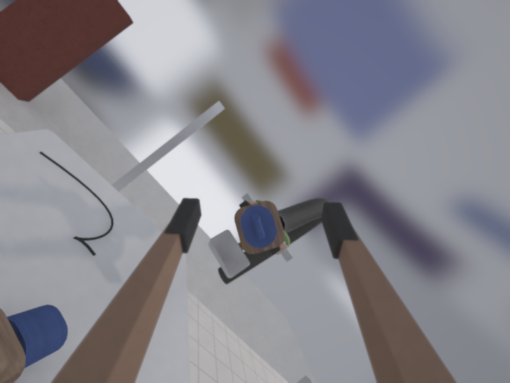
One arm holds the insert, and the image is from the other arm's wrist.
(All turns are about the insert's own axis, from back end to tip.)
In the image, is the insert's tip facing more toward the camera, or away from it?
toward
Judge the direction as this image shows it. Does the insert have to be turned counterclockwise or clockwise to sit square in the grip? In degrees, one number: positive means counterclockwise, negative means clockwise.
18
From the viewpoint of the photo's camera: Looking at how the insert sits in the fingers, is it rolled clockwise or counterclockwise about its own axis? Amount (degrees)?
18° clockwise
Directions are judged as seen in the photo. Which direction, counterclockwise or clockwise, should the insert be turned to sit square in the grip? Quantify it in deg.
18° counterclockwise
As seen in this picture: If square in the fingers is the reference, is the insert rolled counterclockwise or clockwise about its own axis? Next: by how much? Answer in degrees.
18° clockwise
